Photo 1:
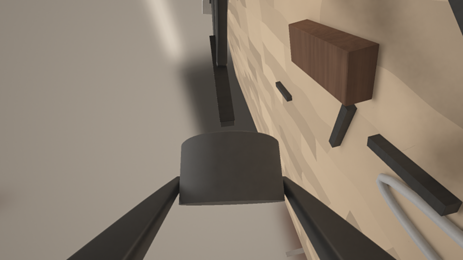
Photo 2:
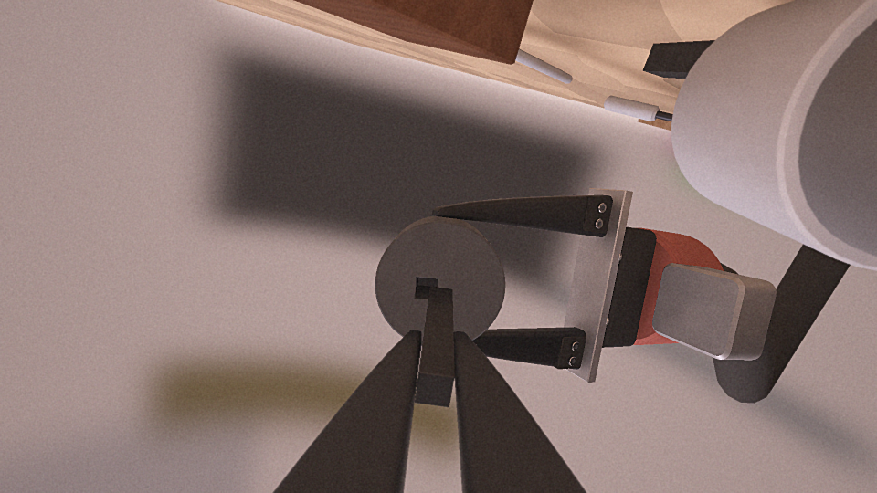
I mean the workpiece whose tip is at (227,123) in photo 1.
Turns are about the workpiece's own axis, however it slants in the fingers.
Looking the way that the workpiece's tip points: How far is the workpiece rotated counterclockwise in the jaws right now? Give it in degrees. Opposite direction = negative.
-7
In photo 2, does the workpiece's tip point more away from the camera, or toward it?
Away
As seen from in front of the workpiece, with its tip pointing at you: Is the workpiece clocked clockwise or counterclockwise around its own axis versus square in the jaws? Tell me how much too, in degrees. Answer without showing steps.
7 degrees counterclockwise
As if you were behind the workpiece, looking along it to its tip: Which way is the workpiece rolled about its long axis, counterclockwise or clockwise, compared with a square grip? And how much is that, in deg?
7 degrees clockwise
